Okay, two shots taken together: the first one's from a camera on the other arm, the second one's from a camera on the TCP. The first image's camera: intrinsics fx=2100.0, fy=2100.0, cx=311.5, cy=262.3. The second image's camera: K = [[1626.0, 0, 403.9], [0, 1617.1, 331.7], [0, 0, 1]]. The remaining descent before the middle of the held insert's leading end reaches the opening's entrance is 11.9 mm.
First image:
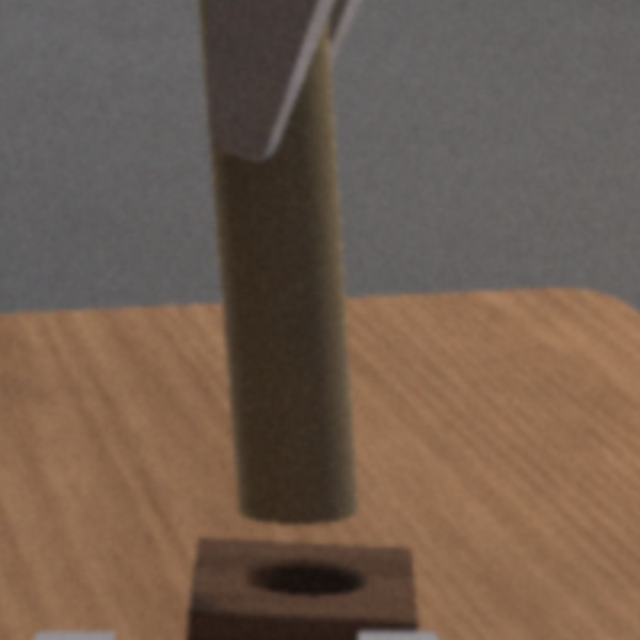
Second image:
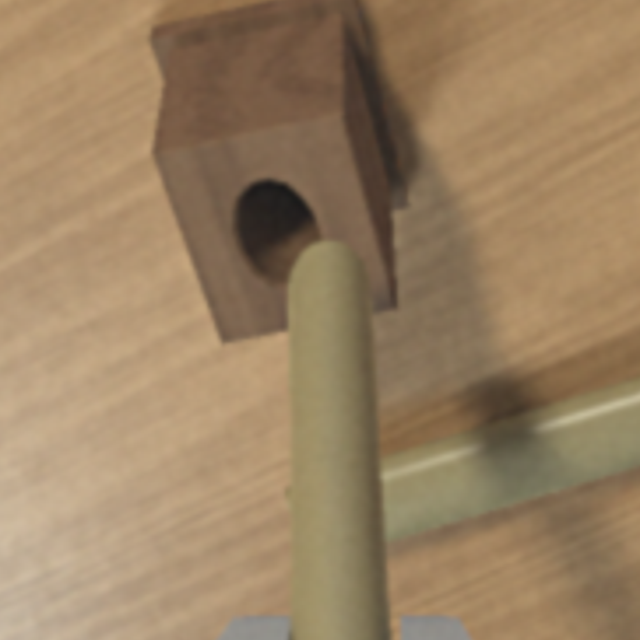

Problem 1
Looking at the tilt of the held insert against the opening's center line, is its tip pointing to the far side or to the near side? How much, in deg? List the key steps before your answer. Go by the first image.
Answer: Tip at (298, 509)
30 mm back along its center line: (281, 279)
If it were straight, that would be at (310, 279)
The difference has a component of 0.5 px to the far side
At about 2.38 px/mm, that's 0.5 / 2.38 = 0.2 mm
Its rear end leans asin(0.2 / 30) = 0° that way
Answer: 0 deg

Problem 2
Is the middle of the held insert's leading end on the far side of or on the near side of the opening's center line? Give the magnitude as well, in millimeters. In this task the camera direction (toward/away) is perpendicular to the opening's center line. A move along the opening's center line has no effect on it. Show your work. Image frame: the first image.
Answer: The first image: tip at (298, 509), opening at (304, 577)
The second image: tip at (330, 291), opening at (279, 235)
Let g be the gap along the axis, d the offset away from the first image's camera, and s the offset to the right in the first image
s ≈ -1.2 mm
In the first image it looks 8.3 mm out along the axis: 0.91 g + 0.42 d = 8.3
In the second image it looks 6.0 mm across the axis (right is positive): -0.96 d - 0.29 s = 6.0
Solving: g = 11.8 mm, d = -5.9 mm
Answer: Near side, 5.9 mm

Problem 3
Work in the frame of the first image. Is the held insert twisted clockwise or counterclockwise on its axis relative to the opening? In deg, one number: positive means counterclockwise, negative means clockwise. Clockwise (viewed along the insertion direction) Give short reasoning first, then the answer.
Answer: Across its tip, its midline runs from (240, 508) to (357, 511)
Matched to the opening, that would run from (238, 513) to (358, 506)
So it's rolled about 13° clockwise
Answer: -13
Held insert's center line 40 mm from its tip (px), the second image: (338, 568)
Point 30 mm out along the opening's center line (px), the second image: (272, 392)
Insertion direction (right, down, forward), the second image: [-0.04, -0.60, 0.80]
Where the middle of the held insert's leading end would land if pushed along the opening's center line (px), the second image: (330, 234)
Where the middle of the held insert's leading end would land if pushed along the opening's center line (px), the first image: (293, 597)

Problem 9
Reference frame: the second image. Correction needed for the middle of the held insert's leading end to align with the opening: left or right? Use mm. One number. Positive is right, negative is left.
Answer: -6.0

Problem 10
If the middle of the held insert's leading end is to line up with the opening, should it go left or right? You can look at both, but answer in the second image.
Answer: Left

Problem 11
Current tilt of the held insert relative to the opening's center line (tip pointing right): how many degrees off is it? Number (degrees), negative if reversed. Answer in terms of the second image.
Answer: -1
